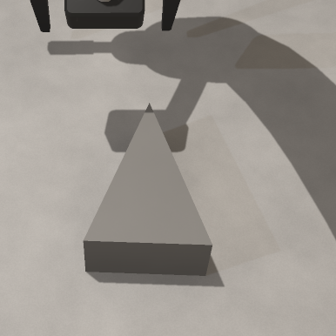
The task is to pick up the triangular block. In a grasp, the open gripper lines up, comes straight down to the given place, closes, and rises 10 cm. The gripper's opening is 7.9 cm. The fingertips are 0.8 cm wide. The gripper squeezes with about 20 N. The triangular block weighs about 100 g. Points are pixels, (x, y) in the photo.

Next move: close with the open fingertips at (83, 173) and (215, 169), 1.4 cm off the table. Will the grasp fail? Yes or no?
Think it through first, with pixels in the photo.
Way in: clear.
The fingers overlap it by 1.9 cm from their tips.
Width at the pads: 2.7 cm
Once gripped, the pads press on it about 20° from head-on.
Weight: about 100 g
Center of mass: (147, 208), 2.9 cm horizontally from the middle of where it's gripped
The pads can hold that.
Answer: No
